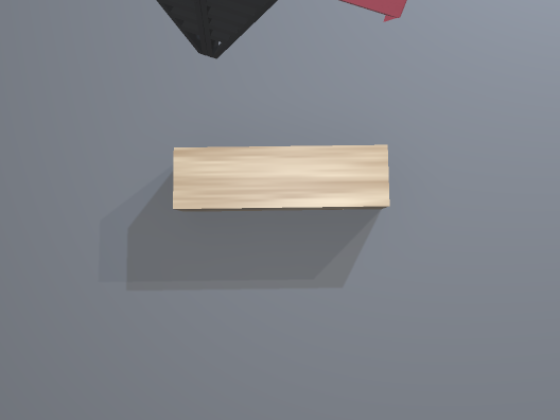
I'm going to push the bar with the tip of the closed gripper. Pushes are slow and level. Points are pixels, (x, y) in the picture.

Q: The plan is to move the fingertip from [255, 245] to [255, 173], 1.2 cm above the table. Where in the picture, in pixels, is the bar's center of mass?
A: [281, 179]

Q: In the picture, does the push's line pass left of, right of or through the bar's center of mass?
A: Left of it

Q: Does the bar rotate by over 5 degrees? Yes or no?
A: Yes
